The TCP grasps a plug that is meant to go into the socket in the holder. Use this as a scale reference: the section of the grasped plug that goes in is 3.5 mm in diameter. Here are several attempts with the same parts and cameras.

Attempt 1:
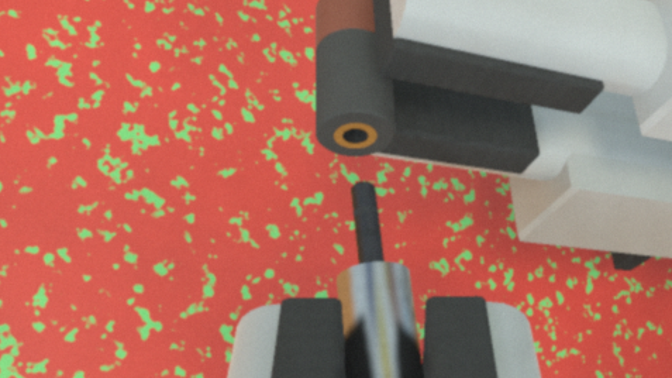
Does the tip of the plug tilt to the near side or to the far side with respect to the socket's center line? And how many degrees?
near side, 1°
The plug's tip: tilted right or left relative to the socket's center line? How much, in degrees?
left, 4°
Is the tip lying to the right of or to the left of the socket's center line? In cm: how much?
right, 0.1 cm
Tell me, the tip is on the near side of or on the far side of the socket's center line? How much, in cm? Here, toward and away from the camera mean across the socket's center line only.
near side, 0.1 cm
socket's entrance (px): (355, 135)
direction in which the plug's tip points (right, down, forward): [-0.12, -0.92, 0.39]

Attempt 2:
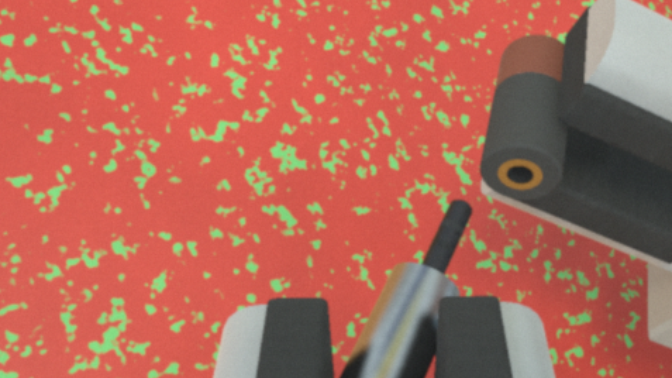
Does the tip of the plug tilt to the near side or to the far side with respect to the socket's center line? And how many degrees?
near side, 4°
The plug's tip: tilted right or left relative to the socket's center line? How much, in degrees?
right, 11°
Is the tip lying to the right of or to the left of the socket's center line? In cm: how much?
left, 0.7 cm
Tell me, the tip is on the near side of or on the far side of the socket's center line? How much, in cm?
far side, 0.2 cm
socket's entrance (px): (520, 174)
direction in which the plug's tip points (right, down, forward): [0.39, -0.80, 0.45]

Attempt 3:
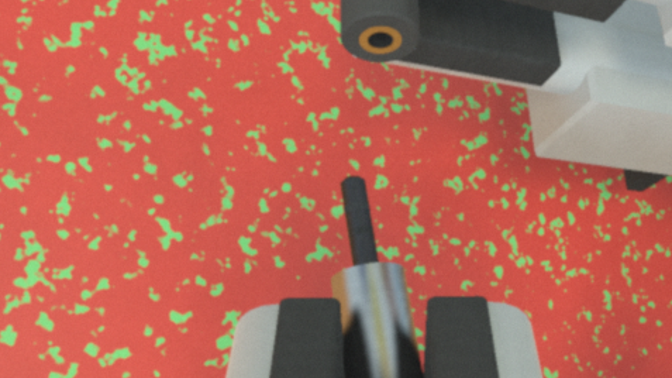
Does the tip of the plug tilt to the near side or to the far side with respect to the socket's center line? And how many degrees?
near side, 1°
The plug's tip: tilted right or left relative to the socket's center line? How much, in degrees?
left, 8°
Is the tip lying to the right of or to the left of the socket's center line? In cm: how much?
left, 0.4 cm
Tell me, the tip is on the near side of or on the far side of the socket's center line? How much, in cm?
far side, 0.1 cm
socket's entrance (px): (380, 40)
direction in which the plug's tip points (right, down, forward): [-0.17, -0.94, 0.29]

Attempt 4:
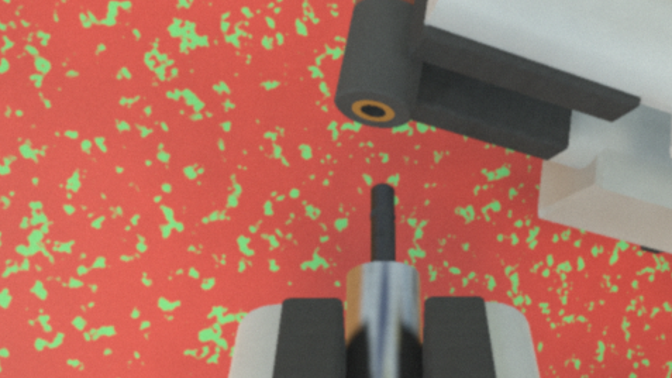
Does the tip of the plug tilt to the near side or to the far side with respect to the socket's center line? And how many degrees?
far side, 12°
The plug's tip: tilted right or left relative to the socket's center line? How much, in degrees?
left, 9°
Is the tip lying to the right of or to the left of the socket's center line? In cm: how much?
right, 0.3 cm
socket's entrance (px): (373, 110)
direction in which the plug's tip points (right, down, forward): [-0.02, -0.91, 0.42]

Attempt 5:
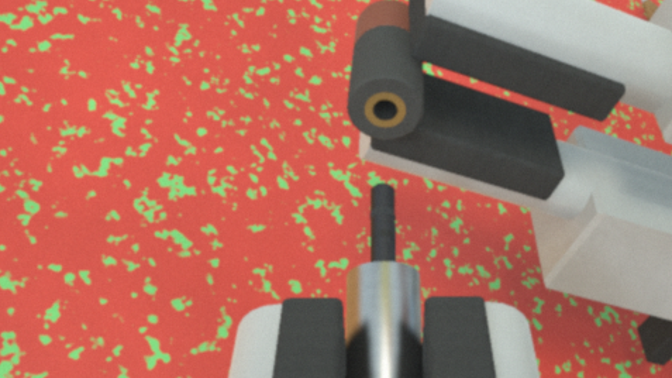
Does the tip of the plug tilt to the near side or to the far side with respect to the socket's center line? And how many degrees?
near side, 18°
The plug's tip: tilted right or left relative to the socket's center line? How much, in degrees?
left, 3°
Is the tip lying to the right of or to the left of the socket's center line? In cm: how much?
0.0 cm
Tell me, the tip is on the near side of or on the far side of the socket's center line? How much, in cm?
far side, 0.3 cm
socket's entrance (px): (385, 110)
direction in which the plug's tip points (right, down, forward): [-0.02, -0.91, 0.42]

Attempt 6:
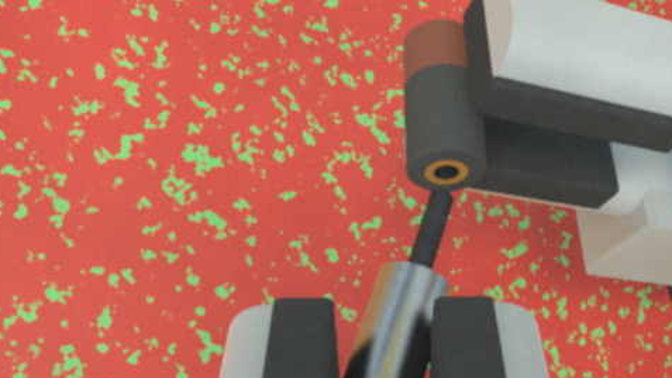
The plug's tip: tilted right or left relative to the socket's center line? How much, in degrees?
right, 18°
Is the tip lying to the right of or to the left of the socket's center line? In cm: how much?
left, 0.1 cm
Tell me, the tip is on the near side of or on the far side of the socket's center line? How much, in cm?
near side, 0.1 cm
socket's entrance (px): (446, 172)
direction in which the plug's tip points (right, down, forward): [0.29, -0.87, 0.41]

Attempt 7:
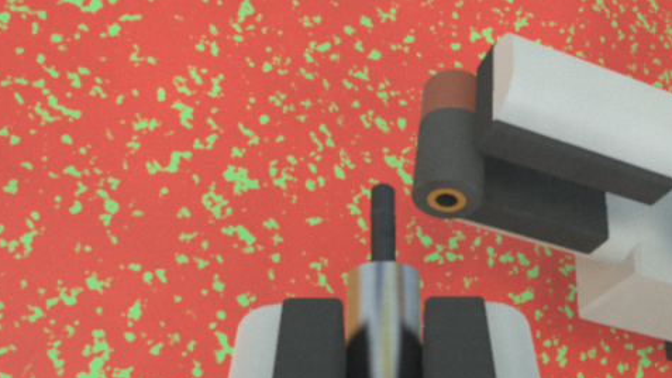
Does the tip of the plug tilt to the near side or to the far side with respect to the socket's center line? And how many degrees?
near side, 5°
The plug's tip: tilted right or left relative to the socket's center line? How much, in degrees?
left, 7°
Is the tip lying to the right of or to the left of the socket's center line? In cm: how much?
left, 1.0 cm
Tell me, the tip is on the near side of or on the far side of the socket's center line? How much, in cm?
near side, 1.3 cm
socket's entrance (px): (446, 200)
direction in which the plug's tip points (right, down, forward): [-0.02, -0.91, 0.42]

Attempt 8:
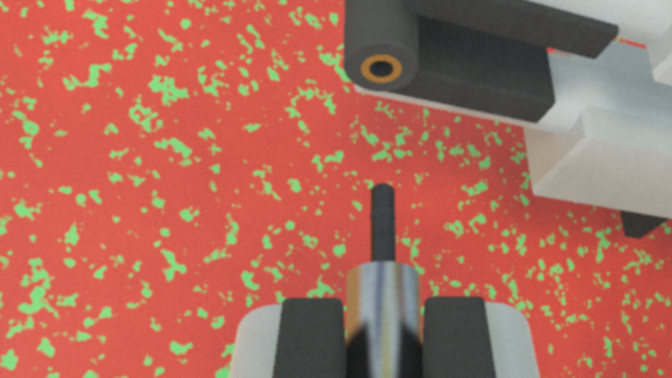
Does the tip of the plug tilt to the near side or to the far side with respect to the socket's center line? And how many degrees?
0°
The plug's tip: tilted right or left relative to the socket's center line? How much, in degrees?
0°
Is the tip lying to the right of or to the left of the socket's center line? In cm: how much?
0.0 cm
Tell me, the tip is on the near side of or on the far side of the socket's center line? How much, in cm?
0.0 cm
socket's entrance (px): (381, 68)
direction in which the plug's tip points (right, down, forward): [-0.02, -0.91, 0.42]
